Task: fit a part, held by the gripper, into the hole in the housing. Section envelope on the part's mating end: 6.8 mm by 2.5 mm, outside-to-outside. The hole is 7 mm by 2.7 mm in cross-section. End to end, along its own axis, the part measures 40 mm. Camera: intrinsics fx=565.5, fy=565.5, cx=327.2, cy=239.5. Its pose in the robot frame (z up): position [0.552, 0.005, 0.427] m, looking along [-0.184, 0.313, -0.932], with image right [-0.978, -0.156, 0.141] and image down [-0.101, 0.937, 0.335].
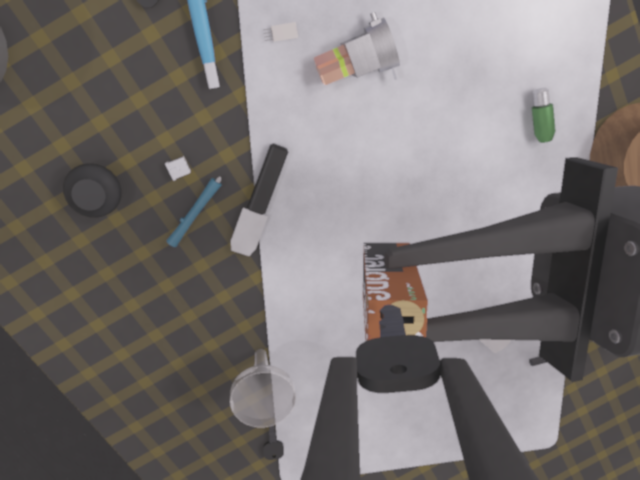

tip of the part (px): [388, 308]
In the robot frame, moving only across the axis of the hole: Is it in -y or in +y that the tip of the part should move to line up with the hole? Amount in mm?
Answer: +y, 4.6 mm
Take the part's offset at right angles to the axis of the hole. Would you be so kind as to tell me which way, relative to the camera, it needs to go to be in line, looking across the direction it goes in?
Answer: Away from the camera
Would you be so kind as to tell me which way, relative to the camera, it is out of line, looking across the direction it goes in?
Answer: Toward the camera
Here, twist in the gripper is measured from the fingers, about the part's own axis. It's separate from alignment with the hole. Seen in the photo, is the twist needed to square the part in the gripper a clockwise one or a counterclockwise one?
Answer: It's a clockwise twist.
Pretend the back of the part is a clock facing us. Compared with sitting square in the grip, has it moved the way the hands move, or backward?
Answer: It has moved backward, 7°.
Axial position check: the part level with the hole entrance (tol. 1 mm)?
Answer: no
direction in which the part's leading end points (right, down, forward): [0.03, -0.33, 0.94]
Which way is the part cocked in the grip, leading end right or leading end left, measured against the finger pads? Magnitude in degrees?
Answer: 0°
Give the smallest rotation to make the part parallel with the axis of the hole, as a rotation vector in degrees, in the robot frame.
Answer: [0, 0, 0]
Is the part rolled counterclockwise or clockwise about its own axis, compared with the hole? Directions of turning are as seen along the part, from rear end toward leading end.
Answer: counterclockwise
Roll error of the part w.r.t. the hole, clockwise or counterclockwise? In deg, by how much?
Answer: counterclockwise, 7°
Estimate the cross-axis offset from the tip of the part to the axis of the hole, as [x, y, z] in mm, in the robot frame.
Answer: [-5.4, 4.6, 0.9]
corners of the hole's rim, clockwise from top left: [391, 315], [414, 315], [414, 324], [390, 323]
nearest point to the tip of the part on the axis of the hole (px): [403, 325]
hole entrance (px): [402, 319]
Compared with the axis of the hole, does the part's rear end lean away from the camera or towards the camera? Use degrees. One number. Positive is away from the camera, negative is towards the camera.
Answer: 0
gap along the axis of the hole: 3.5 mm
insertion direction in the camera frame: [0.03, -0.33, 0.94]
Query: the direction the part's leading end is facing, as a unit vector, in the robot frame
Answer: [-0.17, -0.02, -0.99]
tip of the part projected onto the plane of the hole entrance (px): [387, 303]
